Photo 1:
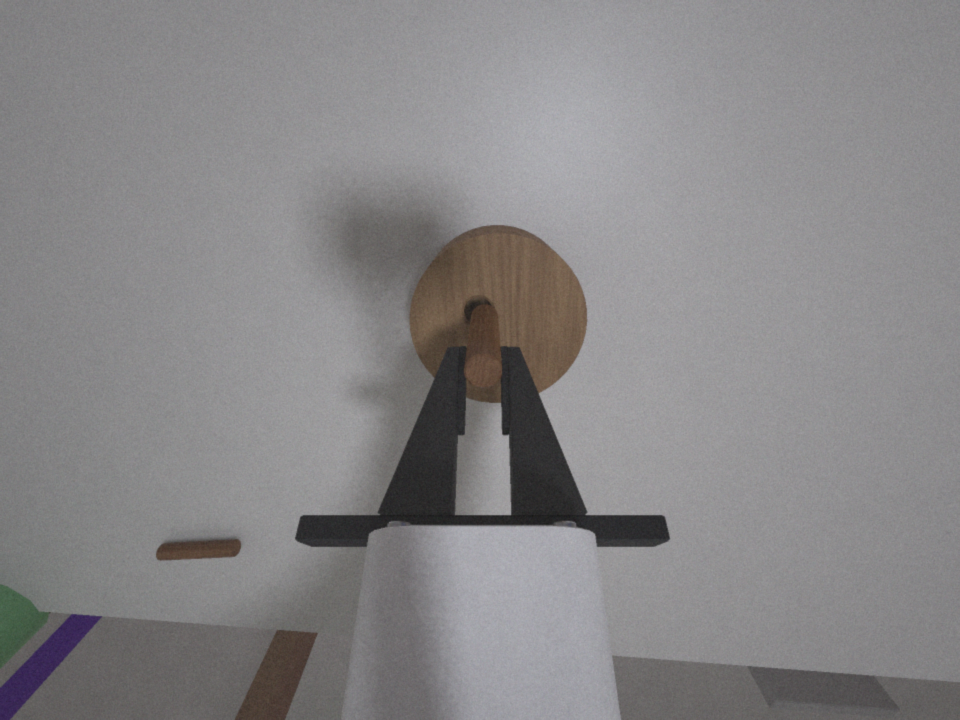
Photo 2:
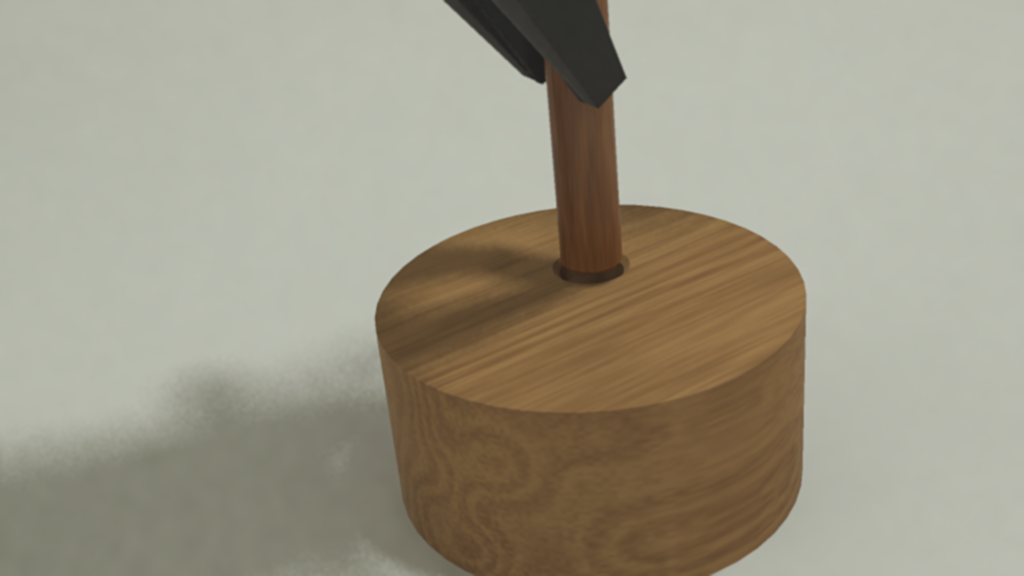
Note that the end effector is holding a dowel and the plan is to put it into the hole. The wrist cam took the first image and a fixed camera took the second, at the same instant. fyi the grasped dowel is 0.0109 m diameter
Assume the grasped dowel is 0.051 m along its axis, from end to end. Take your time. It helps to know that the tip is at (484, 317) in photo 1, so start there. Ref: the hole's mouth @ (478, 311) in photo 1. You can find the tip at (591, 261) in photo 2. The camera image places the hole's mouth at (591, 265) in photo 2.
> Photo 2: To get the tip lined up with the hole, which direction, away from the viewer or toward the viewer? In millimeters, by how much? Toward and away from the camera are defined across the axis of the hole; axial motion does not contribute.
away, 3.0 mm

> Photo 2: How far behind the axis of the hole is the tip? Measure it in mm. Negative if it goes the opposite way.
-3.0
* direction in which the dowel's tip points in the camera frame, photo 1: [0.00, -0.42, 0.91]
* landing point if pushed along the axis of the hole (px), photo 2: (592, 273)
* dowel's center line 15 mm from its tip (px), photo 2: (586, 182)
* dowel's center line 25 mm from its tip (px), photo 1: (484, 339)
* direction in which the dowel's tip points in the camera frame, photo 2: [0.09, 0.88, 0.46]
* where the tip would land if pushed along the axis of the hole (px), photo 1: (484, 315)
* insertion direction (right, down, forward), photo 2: [0.09, 0.88, 0.46]
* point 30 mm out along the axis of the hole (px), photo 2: (580, 107)
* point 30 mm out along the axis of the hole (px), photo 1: (476, 338)
